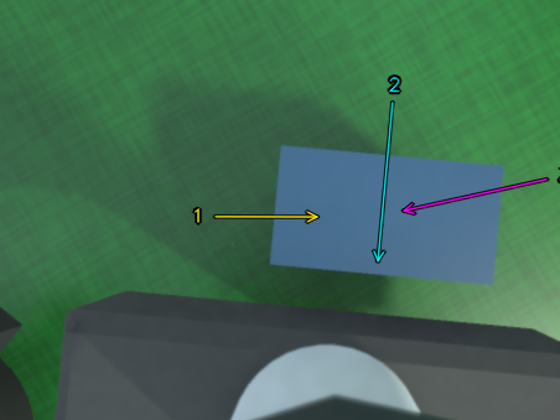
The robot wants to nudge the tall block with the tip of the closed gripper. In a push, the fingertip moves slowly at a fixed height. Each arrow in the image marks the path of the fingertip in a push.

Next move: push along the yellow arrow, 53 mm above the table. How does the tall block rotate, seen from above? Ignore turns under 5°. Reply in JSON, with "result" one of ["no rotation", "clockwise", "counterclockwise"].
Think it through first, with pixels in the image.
The push goes from [215, 216] to [317, 216].
In the image, it goes mostly right.
The center of mass is at [370, 217]. Projected to the push's height, it's at [375, 216].
The push's line passes through the center of mass.
Pushing right, through the center of mass, slides it with almost no turn.
Answer: {"result": "no rotation"}
